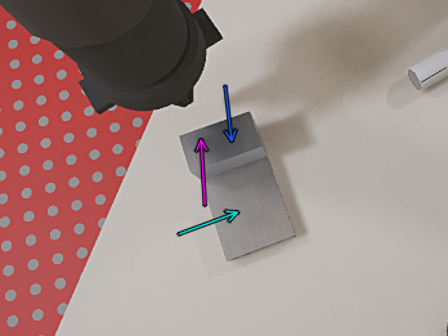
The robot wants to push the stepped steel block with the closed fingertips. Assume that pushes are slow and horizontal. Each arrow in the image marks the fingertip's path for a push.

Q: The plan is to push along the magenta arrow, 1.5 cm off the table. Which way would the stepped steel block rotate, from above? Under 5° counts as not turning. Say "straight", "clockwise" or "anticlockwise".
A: clockwise

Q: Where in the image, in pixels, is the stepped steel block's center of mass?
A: (235, 171)

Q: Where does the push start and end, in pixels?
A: From (204, 205) to (201, 140)
